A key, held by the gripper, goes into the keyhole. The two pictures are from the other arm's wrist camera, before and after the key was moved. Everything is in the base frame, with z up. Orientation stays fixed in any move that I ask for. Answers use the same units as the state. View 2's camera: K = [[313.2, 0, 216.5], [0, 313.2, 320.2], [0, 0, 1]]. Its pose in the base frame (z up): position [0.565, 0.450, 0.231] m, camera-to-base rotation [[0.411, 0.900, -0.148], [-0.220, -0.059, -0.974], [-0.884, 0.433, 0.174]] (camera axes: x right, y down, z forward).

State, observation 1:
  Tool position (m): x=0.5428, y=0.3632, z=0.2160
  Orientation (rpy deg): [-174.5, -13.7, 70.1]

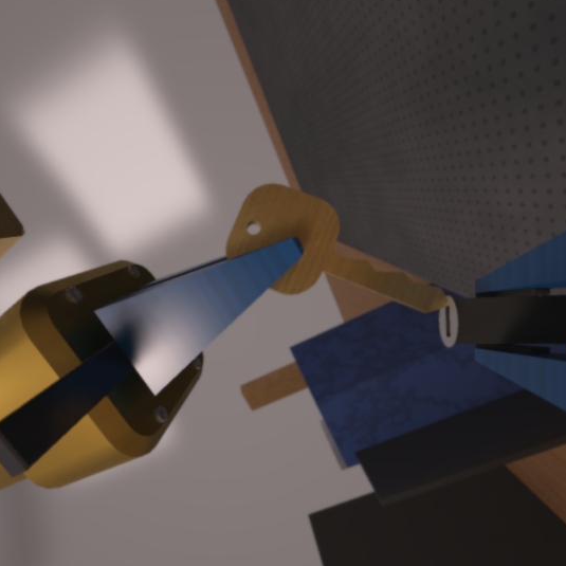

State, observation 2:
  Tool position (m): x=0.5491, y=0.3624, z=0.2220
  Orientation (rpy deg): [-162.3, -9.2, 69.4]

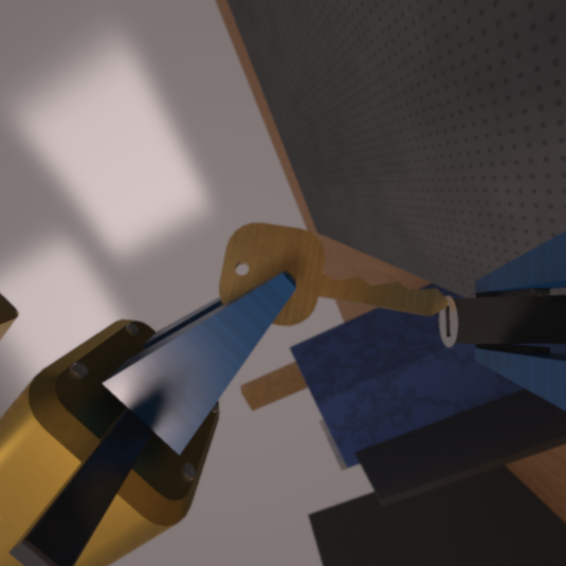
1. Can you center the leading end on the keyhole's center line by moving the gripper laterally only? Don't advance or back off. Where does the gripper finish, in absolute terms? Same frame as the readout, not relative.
x=0.5533, y=0.3624, z=0.2240
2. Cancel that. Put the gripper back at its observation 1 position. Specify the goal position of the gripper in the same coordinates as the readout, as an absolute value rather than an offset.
x=0.5428, y=0.3632, z=0.2160
